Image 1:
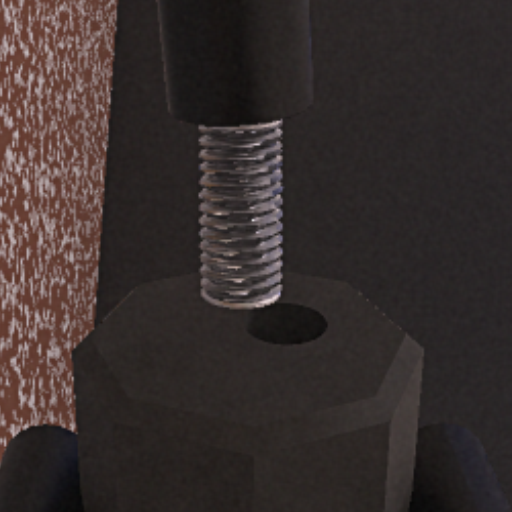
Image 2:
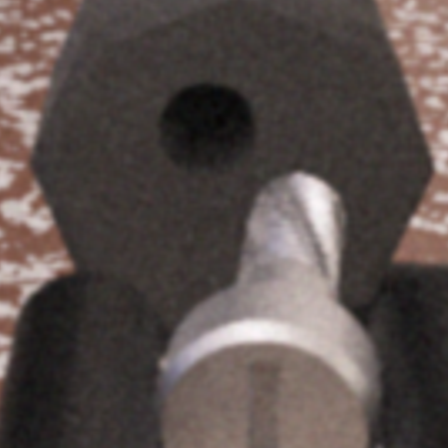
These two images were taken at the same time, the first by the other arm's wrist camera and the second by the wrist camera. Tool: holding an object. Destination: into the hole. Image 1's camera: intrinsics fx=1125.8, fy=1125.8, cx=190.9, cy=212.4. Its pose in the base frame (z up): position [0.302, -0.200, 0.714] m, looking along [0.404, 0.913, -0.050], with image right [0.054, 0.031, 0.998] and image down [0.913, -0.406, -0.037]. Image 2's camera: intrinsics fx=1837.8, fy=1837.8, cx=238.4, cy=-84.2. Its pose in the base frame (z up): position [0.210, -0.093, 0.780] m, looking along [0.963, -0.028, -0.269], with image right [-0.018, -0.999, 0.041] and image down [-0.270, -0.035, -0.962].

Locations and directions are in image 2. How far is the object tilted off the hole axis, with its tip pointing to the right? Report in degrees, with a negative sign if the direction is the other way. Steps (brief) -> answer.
Tip at (297, 216)
30 mm back along its center line: (271, 385)
If it were straight, that would be at (319, 384)
The difference has a component of 47.9 px to the left
At about 14.41 px/mm, that's 47.9 / 14.41 = 3.3 mm
Its tail end leans asin(3.3 / 30) = 6° that way, so its tip points to the right
=> +6
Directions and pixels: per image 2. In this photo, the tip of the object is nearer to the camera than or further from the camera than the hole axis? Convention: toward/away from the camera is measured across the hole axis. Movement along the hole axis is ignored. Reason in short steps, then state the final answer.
Image 2: tip at (297, 216), hole at (207, 130)
Image 1: tip at (241, 295), hole at (285, 323)
Let g be the gap along the axis, d the offset away from image 2's camera, and s the offset to the right in image 2
s ≈ 7.3 mm
In image 2 it looks 7.4 mm out along the axis: 0.34 g + 0.94 d - 0.06 s = 7.4
In image 1 it looks 2.6 mm out along the axis: 0.87 g - 0.08 d - 0.49 s = 2.6
Solving: g = 7.6 mm, d = 5.6 mm
=> Further
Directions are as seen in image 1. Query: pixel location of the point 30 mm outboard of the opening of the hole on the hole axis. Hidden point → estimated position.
(291, 47)
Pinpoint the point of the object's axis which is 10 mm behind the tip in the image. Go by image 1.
(240, 196)
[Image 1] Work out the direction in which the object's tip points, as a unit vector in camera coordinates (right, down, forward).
[0.02, 0.95, 0.30]
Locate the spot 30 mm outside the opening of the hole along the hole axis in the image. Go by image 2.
(208, 272)
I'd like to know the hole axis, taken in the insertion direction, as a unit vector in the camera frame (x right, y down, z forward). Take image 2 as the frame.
[-0.02, -0.23, 0.97]
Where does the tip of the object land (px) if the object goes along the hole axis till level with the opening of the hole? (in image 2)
(293, 183)
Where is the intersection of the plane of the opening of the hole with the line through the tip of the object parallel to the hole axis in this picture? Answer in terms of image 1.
(240, 362)
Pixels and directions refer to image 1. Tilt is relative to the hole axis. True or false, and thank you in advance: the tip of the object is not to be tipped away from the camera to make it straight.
False
